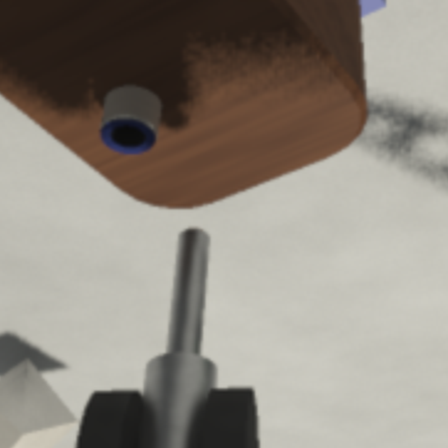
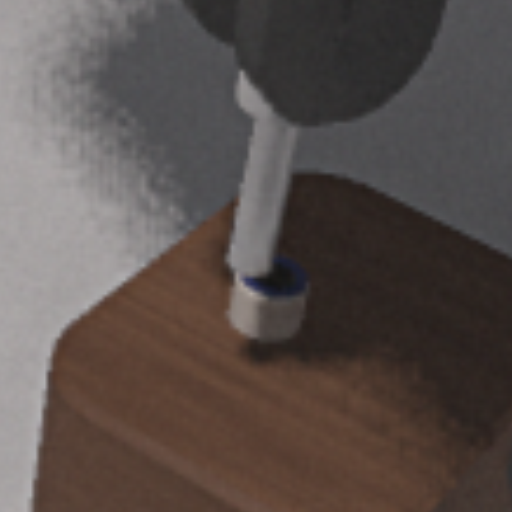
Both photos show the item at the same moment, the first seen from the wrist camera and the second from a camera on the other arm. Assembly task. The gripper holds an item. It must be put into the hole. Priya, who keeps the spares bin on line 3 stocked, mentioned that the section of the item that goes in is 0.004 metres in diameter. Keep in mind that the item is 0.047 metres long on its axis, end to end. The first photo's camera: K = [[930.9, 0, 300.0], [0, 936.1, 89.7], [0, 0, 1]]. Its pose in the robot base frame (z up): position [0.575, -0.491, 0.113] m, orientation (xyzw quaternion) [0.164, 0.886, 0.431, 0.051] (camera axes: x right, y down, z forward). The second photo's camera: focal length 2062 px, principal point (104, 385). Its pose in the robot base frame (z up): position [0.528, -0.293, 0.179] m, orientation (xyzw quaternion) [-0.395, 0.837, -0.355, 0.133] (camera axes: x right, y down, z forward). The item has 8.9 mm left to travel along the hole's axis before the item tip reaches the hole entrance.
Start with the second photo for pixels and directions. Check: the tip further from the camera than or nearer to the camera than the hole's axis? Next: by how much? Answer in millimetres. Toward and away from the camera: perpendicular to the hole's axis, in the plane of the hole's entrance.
Nearer, 11.3 mm
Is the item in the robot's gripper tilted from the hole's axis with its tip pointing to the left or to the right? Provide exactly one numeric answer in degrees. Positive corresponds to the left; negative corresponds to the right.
0
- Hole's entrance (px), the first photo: (128, 136)
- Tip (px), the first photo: (194, 233)
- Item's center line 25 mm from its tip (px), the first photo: (176, 431)
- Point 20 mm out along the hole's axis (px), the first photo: (105, 276)
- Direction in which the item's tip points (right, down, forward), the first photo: [0.00, -0.73, 0.69]
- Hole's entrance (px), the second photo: (273, 276)
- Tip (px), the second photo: (249, 267)
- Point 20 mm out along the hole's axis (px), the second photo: (310, 104)
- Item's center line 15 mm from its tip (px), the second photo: (277, 129)
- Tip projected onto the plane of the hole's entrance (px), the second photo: (233, 342)
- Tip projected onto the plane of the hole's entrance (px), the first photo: (199, 176)
